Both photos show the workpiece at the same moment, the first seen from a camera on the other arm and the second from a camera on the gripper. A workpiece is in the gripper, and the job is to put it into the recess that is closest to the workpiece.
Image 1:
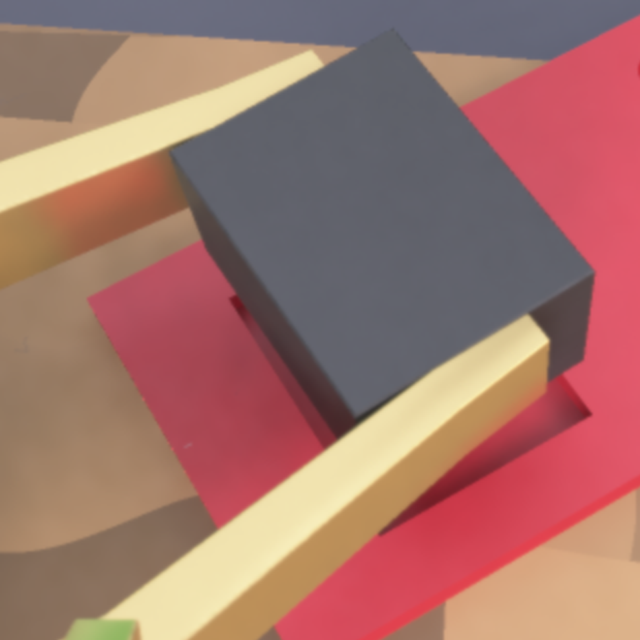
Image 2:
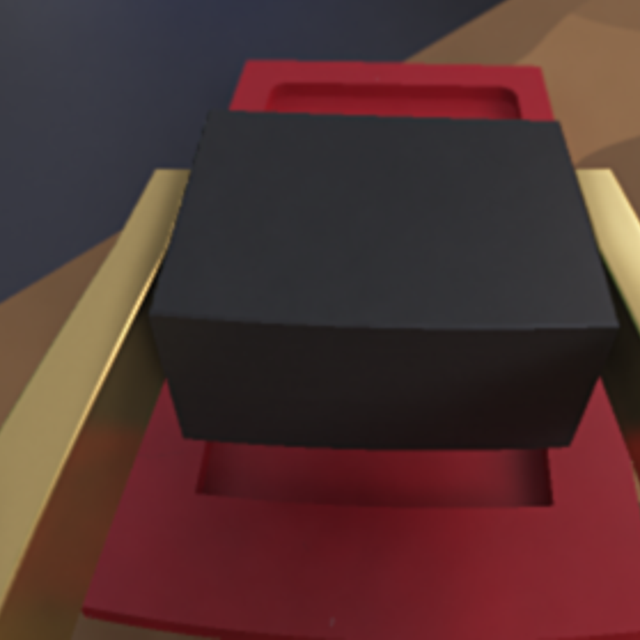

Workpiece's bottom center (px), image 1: [390, 304]
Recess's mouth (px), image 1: [405, 354]
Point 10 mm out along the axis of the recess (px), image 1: [401, 326]
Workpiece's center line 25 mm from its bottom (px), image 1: [377, 224]
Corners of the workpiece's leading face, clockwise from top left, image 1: [206, 251], [405, 138], [583, 361], [373, 492]
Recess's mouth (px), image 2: [378, 397]
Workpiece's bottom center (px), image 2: [378, 339]
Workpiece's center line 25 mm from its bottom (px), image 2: [384, 227]
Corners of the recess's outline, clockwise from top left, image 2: [237, 299], [529, 307], [554, 506], [194, 493]
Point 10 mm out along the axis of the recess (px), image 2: [378, 364]
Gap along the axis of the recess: 18.8 mm
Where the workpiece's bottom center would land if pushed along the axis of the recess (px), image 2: [378, 404]
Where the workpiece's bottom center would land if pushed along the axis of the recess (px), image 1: [398, 358]

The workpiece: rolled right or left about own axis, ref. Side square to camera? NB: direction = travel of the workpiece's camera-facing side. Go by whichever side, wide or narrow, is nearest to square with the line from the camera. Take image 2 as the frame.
Right

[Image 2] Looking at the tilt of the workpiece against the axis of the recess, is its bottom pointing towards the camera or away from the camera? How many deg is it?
Away, 1°

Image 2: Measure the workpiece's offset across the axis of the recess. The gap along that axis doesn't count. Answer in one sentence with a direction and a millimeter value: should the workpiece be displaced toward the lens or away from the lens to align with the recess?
It should be displaced 1.5 mm away from the lens.

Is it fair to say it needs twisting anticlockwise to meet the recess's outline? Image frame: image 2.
No

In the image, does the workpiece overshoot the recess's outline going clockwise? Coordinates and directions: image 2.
No.
